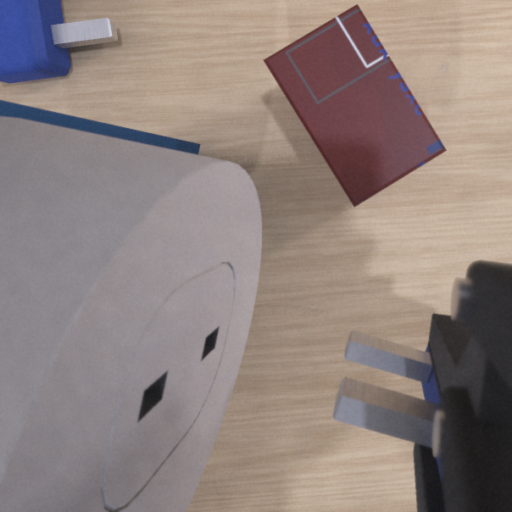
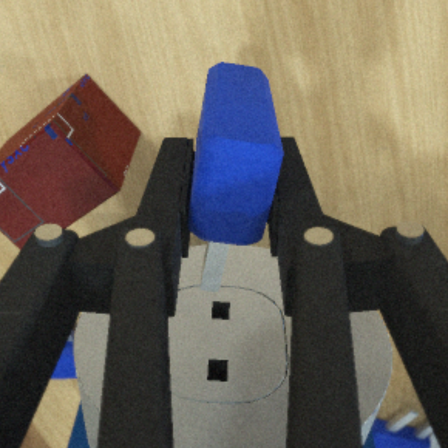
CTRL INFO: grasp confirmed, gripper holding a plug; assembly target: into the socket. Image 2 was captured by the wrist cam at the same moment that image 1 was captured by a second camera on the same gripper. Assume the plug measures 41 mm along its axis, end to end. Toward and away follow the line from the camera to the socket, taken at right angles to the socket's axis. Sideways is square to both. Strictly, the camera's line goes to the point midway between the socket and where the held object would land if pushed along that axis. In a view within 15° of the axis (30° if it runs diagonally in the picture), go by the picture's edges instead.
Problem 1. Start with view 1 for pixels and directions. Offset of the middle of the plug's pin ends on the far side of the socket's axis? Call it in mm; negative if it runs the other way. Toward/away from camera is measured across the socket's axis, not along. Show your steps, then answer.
View 1: leading end at x=342, y=366, socket at x=186, y=365
View 2: leading end at x=210, y=253, socket at x=219, y=338
Let g be the gap along the axis, d the offset away from view 1's camera, and s the offset downward in view 1
s ≈ -4.6 mm
In view 1 it looks 26.4 mm out along the axis: 0.95 g + 0.3 d + 0.01 s = 26.4
In view 2 it looks 20.3 mm out along the axis: 0.67 g + 0.68 d - 0.29 s = 20.3
Solving: g = 27.6 mm, d = 0.7 mm
Final answer: 0.7
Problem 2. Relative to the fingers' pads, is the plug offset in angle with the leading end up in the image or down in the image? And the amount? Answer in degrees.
10 degrees up
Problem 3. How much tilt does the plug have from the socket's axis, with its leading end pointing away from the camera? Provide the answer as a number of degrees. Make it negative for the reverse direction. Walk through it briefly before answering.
If it were straight, the plug would be seen about 90° from end-on
It's seen about 93° from end-on
Its tail end leans 93 - 90 = 3° away from the camera, so its leading end points toward the camera
Final answer: -3
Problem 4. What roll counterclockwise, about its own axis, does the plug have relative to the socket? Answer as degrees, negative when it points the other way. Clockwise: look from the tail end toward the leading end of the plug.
1
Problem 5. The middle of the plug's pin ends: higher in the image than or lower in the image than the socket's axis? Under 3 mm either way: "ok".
Higher
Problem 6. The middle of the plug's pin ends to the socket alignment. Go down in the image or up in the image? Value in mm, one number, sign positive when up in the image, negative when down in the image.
-4.6
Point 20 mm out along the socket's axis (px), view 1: x=296, y=385
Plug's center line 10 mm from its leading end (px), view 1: x=393, y=381
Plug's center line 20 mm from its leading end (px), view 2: x=224, y=183
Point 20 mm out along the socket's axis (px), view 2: x=224, y=284
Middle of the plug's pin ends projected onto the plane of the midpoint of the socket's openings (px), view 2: x=205, y=330
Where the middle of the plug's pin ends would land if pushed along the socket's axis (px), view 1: x=196, y=339
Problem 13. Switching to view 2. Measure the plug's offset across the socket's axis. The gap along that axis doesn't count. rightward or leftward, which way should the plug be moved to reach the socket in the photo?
rightward
